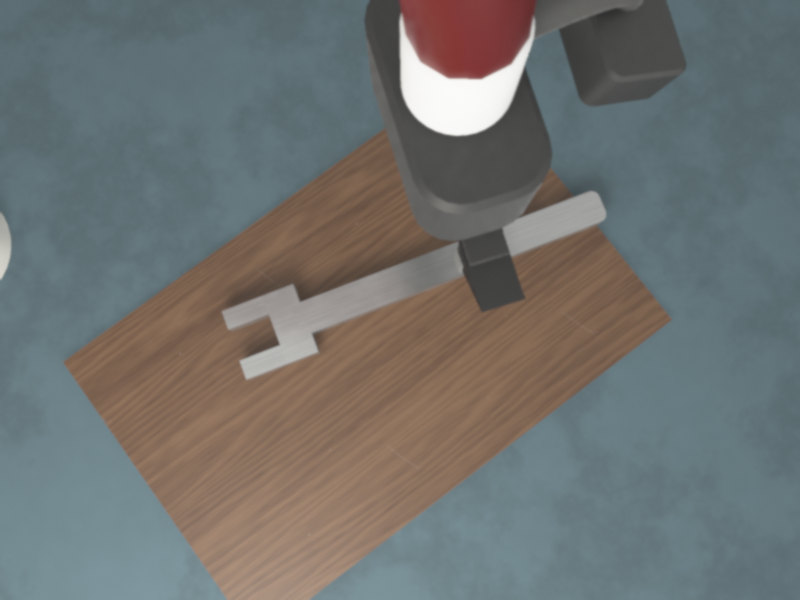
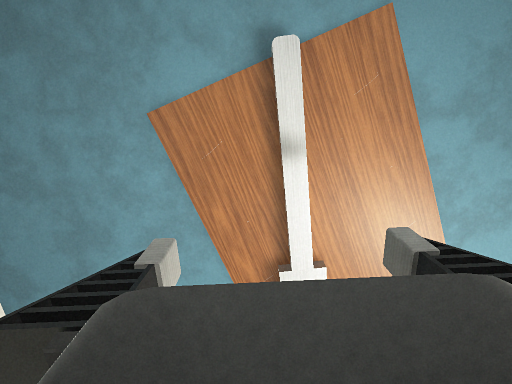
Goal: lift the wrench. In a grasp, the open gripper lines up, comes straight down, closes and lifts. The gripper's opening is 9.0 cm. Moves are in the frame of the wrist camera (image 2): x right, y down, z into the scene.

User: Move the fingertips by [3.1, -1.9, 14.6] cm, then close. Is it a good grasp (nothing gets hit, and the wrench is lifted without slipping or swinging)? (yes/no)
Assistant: yes

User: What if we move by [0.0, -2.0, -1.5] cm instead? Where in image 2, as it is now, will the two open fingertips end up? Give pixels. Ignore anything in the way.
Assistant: [167, 214] and [402, 203]

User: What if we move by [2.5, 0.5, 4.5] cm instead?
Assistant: [240, 245] and [388, 238]

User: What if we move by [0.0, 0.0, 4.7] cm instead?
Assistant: [201, 237] and [346, 230]

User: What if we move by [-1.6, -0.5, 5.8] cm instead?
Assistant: [181, 227] and [316, 221]

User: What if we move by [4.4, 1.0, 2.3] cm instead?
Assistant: [275, 264] and [445, 256]

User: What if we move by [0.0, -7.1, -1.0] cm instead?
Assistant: [171, 86] and [396, 74]

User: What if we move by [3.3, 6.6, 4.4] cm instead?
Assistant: [254, 346] and [402, 340]
